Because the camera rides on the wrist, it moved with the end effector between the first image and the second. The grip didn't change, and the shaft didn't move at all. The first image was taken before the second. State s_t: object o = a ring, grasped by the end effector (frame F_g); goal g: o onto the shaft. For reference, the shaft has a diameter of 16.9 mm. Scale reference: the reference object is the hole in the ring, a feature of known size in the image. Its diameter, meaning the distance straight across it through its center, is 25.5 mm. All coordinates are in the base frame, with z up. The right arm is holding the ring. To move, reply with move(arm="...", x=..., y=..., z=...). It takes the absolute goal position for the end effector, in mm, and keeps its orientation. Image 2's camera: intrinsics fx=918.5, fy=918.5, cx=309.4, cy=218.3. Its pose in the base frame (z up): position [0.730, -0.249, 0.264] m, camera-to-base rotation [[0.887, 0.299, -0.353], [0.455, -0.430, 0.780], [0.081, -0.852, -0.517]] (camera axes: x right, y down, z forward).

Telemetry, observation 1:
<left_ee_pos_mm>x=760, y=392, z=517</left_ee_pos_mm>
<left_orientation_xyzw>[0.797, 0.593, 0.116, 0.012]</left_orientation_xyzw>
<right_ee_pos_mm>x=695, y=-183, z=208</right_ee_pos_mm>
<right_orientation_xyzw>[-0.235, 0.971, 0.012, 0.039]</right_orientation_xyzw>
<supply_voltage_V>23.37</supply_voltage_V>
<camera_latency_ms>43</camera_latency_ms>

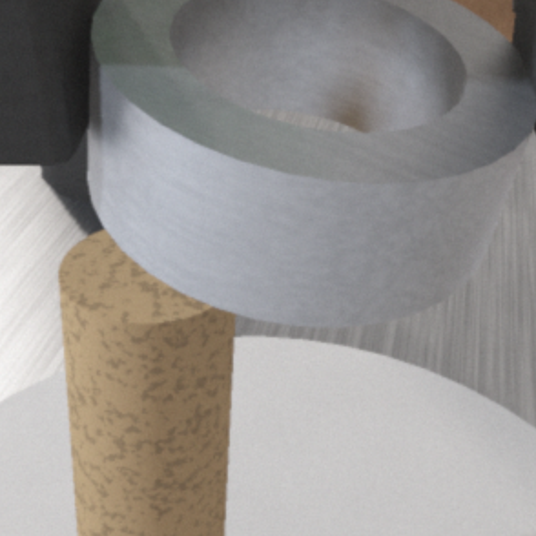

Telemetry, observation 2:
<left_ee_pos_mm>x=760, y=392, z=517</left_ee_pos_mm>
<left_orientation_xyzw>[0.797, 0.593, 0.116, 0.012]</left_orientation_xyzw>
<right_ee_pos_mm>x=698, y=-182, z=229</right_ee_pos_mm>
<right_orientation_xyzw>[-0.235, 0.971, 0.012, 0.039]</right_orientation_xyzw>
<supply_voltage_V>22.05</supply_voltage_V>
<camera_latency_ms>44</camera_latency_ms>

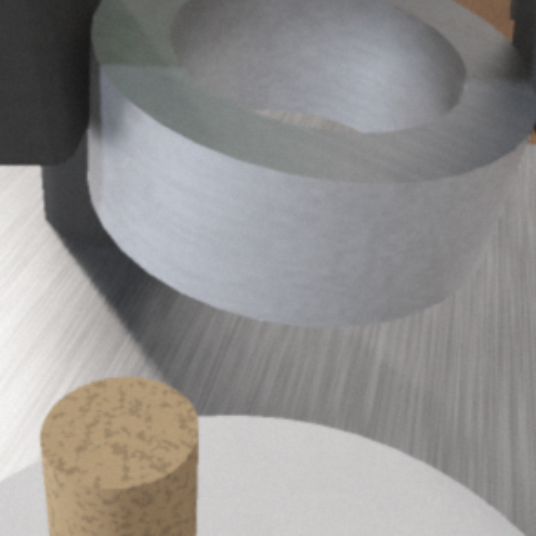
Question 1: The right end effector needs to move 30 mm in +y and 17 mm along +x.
move(arm="right", x=715, y=-152, z=229)
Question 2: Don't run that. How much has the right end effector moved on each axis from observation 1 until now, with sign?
x=3, y=1, z=21
